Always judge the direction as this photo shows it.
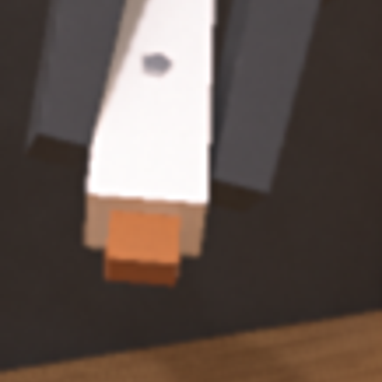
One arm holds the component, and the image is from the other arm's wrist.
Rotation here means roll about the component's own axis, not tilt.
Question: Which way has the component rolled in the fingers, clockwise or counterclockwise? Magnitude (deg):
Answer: counterclockwise, 14°

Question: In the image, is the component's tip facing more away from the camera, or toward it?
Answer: toward
